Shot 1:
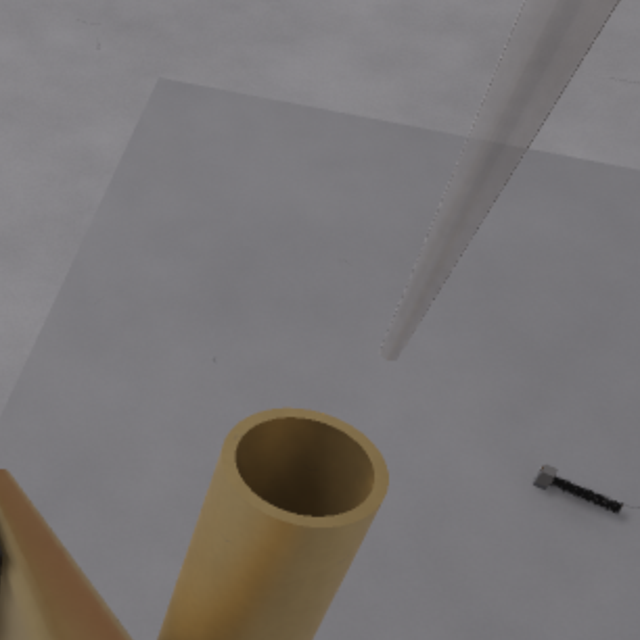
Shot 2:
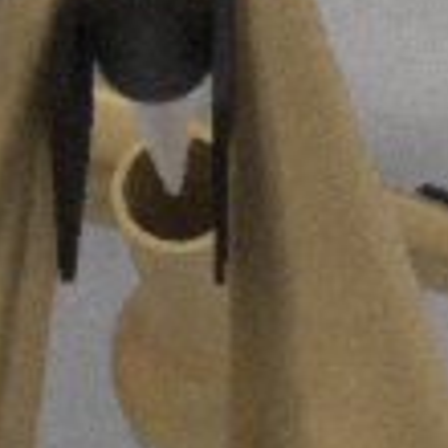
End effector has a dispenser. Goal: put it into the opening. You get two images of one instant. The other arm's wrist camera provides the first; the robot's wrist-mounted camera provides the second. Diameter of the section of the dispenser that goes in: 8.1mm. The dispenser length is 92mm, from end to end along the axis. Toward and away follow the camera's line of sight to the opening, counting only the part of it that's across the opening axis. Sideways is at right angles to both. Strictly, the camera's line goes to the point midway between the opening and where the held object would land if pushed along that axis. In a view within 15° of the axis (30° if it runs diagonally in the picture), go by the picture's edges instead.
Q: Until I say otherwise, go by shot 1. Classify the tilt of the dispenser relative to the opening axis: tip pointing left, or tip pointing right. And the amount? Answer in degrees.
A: Left, 3°

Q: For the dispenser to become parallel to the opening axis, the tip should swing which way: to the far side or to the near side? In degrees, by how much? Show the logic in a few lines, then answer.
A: Tip at x=388, y=355
30 mm back along its center line: x=558, y=23
If it were straight, that would be at x=527, y=44
The difference has a component of 33.3 px to the far side
At about 7.49 px/mm, that's 33.3 / 7.49 = 4.4 mm
Its top leans asin(4.4 / 30) = 8° that way, so its tip points to the near side
Final answer: Far side, 8°

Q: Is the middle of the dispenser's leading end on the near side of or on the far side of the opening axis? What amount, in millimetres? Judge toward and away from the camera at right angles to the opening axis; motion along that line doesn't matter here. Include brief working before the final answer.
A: Shot 1: tip at x=388, y=355, opening at x=304, y=465
Shot 2: tip at x=174, y=187, opening at x=179, y=188
Let g be the gap along the axis, d the offset away from shot 1's camera, and s the offset to the right in shot 1
s ≈ 2.8 mm
In shot 1 it looks 11.4 mm out along the axis: 0.7 g + 0.71 d - 0.01 s = 11.4
In shot 2 it looks 0.2 mm out along the axis: 0.38 g - 0.81 d - 0.45 s = 0.2
Solving: g = 12.3 mm, d = 4.0 mm
Final answer: Far side, 4.0 mm

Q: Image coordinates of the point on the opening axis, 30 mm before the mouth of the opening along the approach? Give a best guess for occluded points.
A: x=412, y=207

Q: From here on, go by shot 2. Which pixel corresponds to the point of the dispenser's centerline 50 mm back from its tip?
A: x=155, y=46

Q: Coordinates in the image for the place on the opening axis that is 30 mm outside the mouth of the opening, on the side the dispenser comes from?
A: x=149, y=75

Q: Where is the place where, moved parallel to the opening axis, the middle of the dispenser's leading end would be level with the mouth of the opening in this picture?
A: x=185, y=229

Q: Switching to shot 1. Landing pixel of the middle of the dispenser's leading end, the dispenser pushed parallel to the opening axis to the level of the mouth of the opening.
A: x=346, y=448

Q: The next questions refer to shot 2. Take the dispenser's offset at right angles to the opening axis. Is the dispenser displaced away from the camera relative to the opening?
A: No
